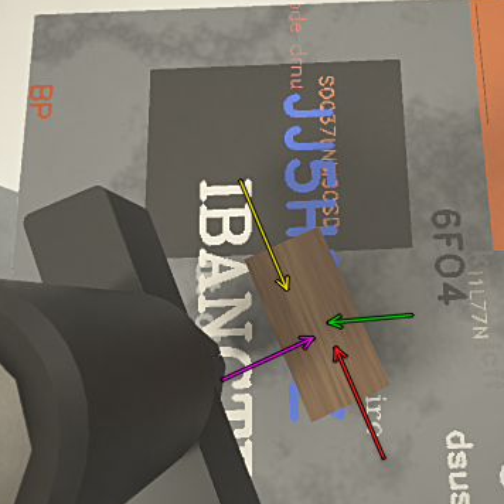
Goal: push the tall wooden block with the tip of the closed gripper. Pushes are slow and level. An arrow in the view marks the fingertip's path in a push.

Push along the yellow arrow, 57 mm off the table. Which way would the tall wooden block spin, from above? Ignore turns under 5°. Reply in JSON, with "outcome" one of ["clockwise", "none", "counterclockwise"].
{"outcome": "counterclockwise"}

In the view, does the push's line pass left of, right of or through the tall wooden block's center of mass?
Left of it

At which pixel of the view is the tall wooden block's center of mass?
(324, 319)

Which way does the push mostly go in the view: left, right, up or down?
down

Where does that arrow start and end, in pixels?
From (240, 180) to (286, 289)
